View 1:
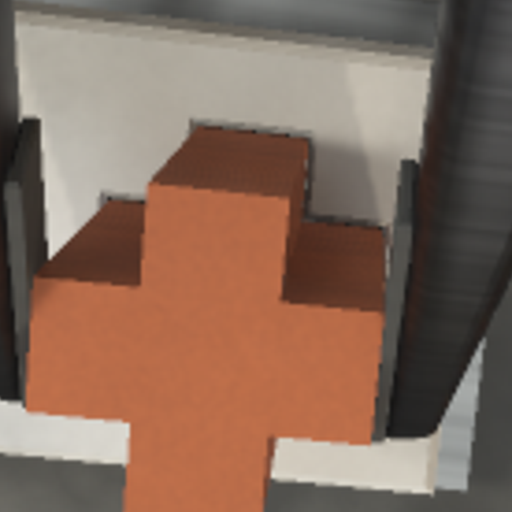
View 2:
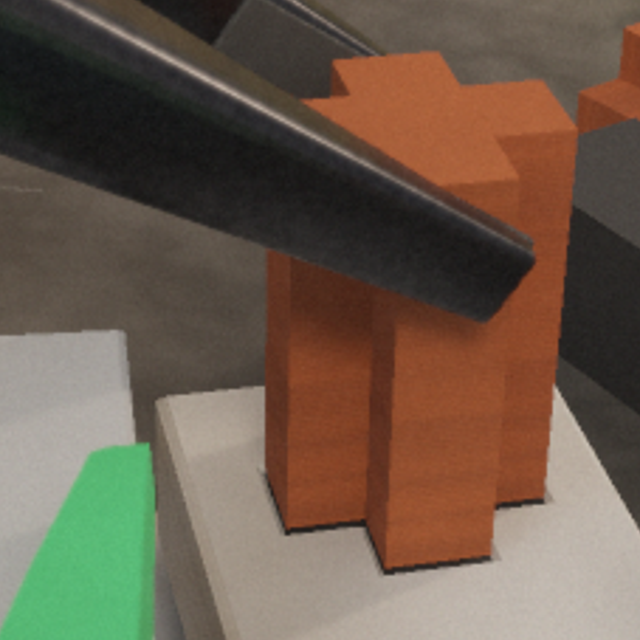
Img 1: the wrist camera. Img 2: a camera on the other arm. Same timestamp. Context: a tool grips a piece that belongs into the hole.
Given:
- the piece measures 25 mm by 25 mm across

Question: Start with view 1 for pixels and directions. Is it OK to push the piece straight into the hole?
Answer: Yes. It's lined up and straight, so slide it straight in.
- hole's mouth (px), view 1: (241,268)
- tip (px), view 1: (241,268)
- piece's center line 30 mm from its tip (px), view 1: (214,337)
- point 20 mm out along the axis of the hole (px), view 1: (224,311)
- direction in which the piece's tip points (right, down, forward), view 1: [-0.06, -0.25, 0.97]
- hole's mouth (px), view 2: (403,483)
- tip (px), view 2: (403,481)
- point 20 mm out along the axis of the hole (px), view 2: (412,304)
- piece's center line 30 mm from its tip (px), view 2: (416,206)
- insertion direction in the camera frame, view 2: [-0.01, 0.85, 0.52]
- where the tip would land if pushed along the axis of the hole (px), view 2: (403,482)
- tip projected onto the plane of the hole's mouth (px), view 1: (242,268)
